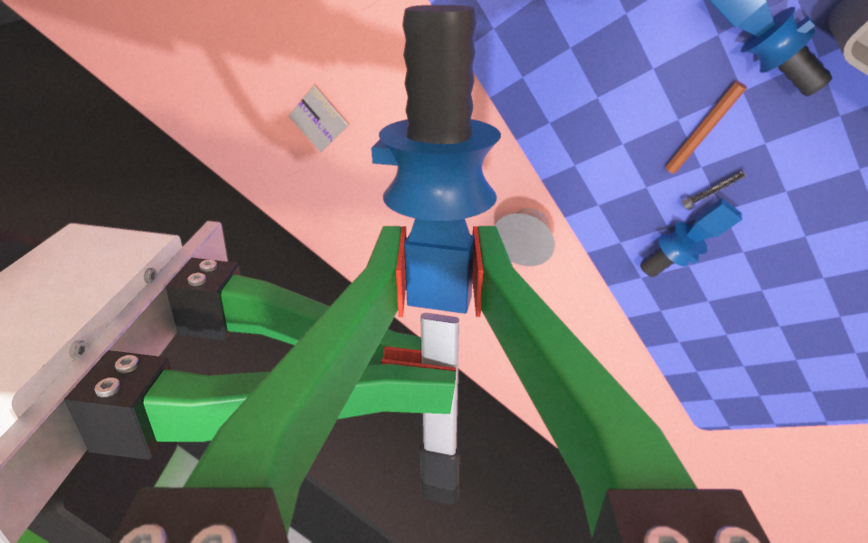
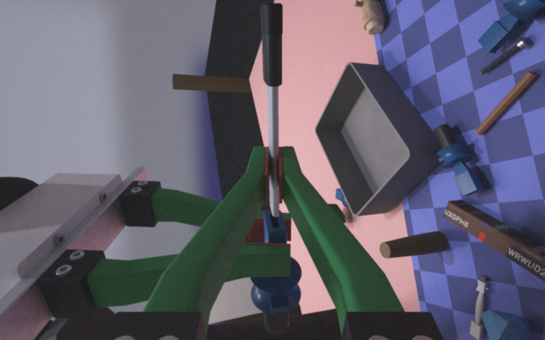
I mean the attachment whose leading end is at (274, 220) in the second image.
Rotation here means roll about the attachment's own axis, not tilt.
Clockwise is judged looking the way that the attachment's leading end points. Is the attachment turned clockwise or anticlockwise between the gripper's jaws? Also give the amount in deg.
Clockwise, 13°

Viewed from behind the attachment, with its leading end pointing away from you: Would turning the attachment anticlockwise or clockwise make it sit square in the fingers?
Anticlockwise
